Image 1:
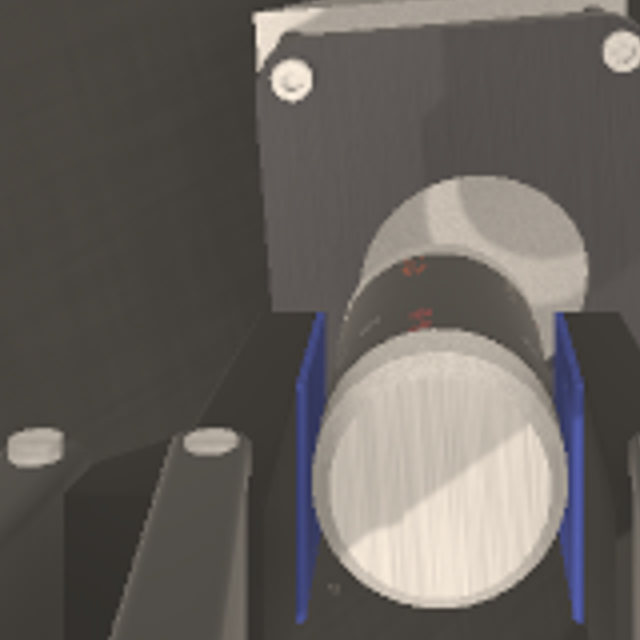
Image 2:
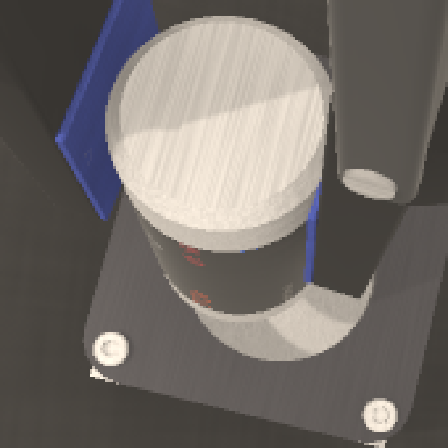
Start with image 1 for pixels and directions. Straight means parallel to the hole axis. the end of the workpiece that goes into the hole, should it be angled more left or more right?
left

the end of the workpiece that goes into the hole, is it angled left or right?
right

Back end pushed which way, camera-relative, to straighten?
Away from the camera.

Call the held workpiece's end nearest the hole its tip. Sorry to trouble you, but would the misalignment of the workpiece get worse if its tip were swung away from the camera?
Yes

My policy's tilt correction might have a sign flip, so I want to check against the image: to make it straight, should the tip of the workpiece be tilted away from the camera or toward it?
The tip should be tilted toward the camera.

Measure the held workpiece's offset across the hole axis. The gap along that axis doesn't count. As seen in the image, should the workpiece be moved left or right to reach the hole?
Right

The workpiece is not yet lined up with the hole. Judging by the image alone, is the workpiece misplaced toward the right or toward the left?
Toward the left
